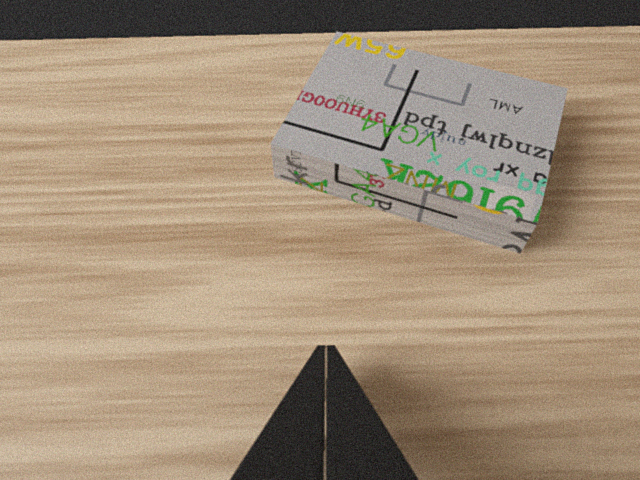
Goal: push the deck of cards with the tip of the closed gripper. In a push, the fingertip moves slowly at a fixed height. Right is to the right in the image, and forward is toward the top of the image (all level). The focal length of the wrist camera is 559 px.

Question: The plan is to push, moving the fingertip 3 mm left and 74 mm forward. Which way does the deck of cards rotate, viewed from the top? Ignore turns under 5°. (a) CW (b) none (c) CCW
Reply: a

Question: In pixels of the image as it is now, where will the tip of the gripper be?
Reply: (315, 148)

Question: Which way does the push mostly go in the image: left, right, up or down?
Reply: up

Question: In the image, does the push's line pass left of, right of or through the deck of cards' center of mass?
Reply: Left of it
